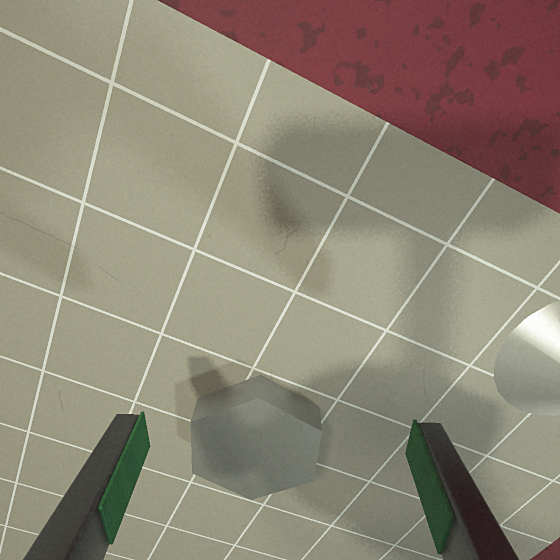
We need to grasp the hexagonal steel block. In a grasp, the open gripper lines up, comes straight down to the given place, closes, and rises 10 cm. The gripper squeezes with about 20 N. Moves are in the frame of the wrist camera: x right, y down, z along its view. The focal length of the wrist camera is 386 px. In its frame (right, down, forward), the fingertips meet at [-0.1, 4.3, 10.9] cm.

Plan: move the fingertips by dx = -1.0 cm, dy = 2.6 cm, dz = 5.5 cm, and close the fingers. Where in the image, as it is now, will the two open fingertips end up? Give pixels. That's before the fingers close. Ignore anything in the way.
[168, 439] and [342, 444]

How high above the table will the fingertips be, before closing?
0.6 cm

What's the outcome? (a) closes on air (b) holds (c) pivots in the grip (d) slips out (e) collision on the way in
b
